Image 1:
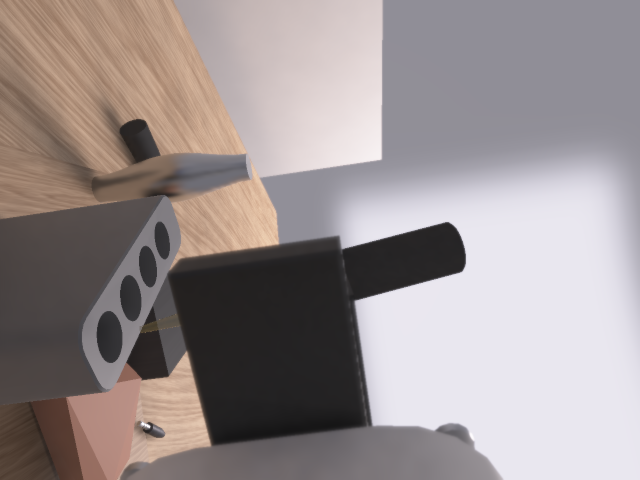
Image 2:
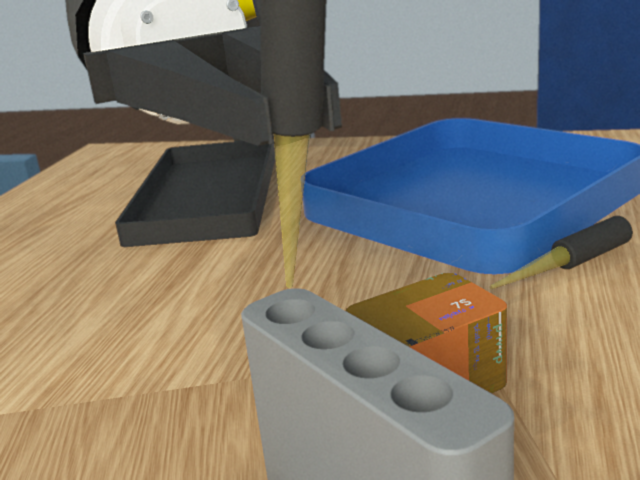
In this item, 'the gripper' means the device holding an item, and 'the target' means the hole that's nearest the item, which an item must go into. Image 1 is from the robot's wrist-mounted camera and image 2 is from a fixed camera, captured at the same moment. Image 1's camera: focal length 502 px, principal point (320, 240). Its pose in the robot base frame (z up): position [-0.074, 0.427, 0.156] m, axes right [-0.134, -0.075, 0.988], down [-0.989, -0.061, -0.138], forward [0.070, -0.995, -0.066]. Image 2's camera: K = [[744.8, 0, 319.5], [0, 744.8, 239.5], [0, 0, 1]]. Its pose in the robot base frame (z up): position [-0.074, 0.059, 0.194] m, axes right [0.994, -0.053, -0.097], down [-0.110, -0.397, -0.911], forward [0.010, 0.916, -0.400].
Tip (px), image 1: (140, 329)
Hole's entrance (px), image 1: (110, 336)
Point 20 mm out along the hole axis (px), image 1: (171, 328)
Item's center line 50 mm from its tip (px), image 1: (294, 289)
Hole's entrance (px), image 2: (290, 311)
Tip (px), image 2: (289, 286)
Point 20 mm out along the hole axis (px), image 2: (283, 255)
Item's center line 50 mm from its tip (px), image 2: (291, 140)
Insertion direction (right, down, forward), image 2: [0.10, 0.91, 0.40]
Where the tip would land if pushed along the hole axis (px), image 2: (292, 312)
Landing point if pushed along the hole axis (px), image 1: (111, 333)
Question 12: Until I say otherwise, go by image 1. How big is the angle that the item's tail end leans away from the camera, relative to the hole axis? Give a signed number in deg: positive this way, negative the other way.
7
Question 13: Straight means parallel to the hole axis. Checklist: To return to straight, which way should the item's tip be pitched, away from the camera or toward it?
The tip should be pitched 7° away from the camera.
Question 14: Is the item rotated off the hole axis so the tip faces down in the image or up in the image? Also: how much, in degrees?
Down, 7°
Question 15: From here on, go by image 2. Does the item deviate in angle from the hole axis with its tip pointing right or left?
Left
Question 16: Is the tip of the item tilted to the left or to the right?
The tip is tilted to the left.
